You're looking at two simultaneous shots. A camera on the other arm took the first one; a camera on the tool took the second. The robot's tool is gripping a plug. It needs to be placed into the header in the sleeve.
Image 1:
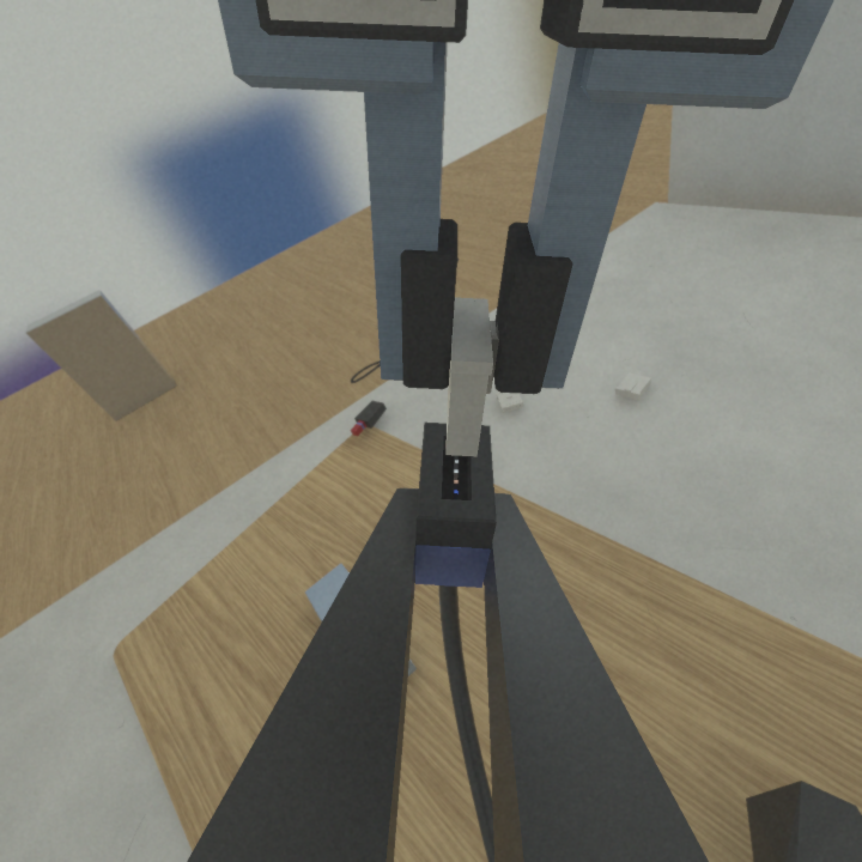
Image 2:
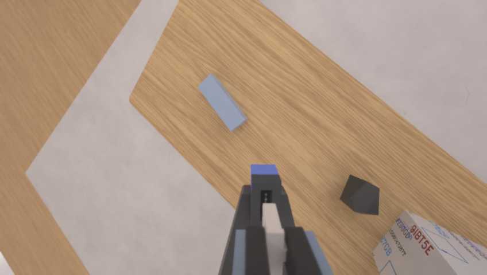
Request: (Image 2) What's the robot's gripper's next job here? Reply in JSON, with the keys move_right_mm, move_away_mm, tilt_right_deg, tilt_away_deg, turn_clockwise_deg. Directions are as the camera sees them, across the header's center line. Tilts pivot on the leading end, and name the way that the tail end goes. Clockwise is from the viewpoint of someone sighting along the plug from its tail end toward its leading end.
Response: {"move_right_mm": 0.0, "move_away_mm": 0.0, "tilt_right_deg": 0, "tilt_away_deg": 0, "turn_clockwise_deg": 0}
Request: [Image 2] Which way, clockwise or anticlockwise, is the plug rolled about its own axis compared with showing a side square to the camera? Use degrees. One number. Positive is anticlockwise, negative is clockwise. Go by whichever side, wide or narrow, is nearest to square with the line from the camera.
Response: -10
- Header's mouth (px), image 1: (456, 466)
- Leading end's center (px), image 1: (461, 424)
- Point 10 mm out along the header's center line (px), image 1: (460, 428)
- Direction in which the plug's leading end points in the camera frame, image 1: [-0.03, 0.72, 0.70]
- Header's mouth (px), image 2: (266, 205)
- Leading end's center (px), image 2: (268, 220)
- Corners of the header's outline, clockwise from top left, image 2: (260, 190), (272, 190), (271, 221), (260, 220)
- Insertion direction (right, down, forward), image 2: [0.02, -0.20, 0.98]
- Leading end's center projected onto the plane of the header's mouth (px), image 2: (266, 205)
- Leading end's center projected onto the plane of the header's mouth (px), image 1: (456, 466)
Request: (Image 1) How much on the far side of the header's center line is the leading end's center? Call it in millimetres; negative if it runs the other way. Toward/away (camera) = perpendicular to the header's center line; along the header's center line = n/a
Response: 0
